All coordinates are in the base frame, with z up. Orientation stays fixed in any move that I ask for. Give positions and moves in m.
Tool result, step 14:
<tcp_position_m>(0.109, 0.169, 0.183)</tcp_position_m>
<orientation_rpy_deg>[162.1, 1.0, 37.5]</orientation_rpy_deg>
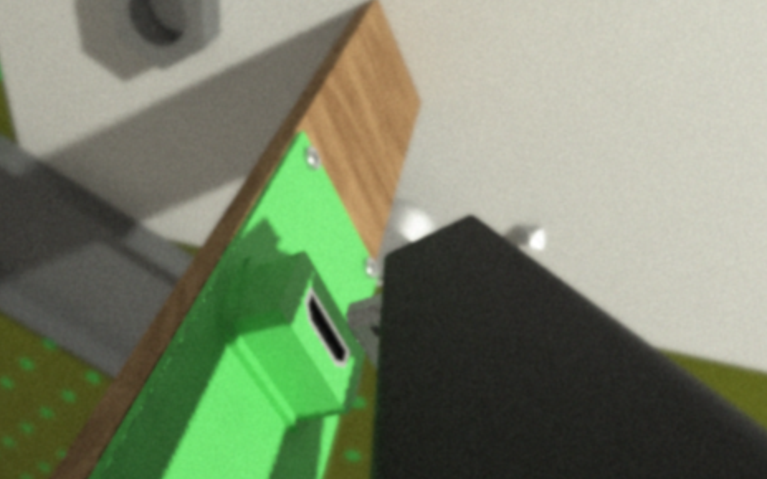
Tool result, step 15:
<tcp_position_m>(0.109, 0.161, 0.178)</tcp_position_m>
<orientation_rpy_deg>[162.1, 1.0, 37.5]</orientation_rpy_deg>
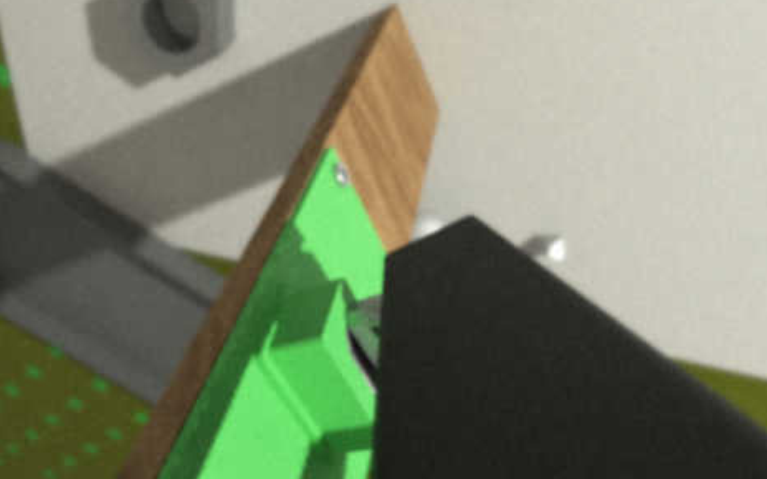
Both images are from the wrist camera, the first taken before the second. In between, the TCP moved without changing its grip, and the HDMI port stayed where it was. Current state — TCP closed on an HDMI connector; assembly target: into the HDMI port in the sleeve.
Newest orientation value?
[162.1, 1.0, 37.5]
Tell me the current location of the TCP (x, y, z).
(0.109, 0.161, 0.178)
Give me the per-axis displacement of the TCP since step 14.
(0.000, -0.008, -0.005)
